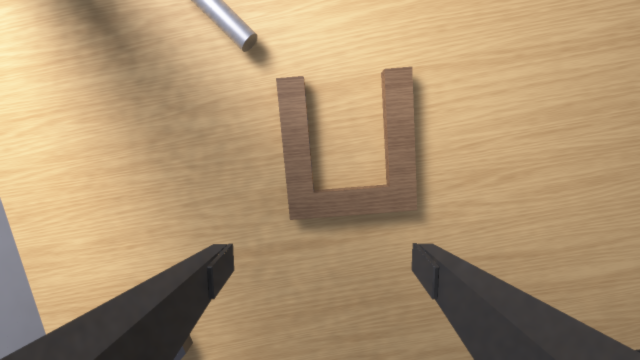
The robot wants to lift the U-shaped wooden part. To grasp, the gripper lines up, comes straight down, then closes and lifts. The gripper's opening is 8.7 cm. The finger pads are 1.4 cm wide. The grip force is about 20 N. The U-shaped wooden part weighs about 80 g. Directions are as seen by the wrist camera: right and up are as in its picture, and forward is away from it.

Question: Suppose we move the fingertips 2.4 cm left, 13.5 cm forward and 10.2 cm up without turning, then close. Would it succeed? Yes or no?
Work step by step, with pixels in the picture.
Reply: Open fingertips: (253, 115) and (341, 114)
Their height above the table: 0.7 cm
Way in: clear.
The fingers overlap it by 0.8 cm from their tips.
Width at the pads: 2.6 cm
Once gripped, the pads press on it head-on.
Weight: about 80 g
Center of mass: (348, 158), 6.9 cm horizontally from the middle of where it's gripped
The pads can hold that.
Answer: Yes
